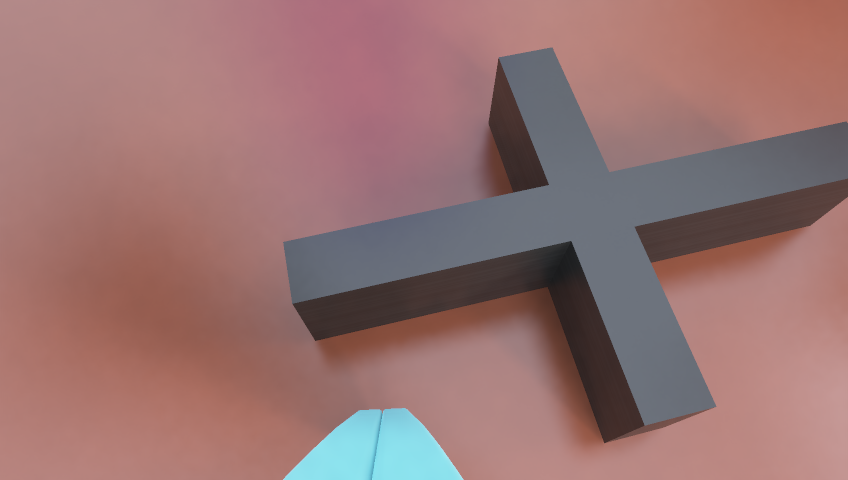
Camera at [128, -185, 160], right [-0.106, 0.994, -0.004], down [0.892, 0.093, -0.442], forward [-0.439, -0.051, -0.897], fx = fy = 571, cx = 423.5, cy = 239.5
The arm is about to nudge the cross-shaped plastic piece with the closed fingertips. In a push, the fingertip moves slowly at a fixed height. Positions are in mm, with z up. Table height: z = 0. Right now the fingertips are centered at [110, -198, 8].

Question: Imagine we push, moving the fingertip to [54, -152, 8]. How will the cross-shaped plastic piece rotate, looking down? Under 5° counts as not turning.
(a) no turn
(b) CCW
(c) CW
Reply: a

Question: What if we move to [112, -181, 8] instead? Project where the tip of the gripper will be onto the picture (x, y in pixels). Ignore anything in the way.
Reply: [448, 451]
